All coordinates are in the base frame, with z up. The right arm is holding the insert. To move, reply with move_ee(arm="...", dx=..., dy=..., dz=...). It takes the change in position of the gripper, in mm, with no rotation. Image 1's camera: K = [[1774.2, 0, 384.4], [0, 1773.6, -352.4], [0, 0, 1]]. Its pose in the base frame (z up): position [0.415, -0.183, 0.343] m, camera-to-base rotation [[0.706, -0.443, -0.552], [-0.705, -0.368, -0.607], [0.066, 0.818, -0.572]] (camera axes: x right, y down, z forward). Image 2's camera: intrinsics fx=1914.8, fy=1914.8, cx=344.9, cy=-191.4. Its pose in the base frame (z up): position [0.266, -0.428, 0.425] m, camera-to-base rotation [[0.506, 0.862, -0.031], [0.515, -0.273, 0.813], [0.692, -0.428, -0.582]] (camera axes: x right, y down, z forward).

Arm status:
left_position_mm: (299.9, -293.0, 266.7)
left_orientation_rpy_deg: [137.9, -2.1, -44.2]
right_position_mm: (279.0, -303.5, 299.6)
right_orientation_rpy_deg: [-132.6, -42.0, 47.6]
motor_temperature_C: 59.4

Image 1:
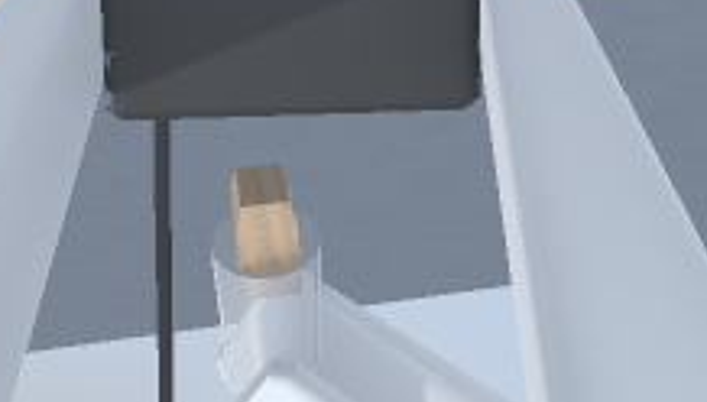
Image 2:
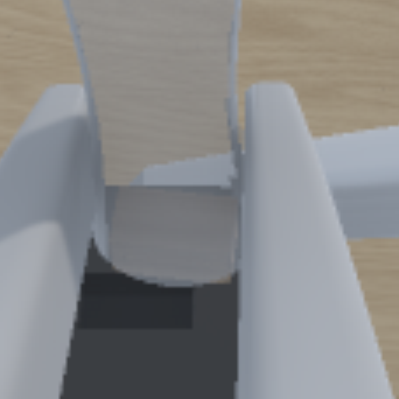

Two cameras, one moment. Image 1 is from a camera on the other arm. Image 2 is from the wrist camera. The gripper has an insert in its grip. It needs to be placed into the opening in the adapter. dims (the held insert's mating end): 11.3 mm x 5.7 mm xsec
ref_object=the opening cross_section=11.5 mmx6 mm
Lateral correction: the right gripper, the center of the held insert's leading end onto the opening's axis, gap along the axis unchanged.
move_ee(arm="right", dx=-2.0, dy=-2.4, dz=-2.5)

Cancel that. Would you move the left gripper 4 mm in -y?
move_ee(arm="left", dx=0.0, dy=-4.0, dz=0.0)
